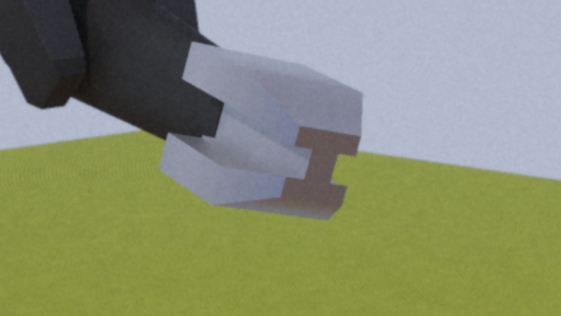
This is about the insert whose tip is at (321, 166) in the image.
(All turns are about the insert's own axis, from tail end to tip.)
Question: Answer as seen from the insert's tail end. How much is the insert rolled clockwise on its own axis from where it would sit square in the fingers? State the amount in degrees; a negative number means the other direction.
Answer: -17
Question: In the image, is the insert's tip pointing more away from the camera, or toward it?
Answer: Toward
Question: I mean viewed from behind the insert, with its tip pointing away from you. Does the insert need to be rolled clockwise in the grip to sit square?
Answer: Yes
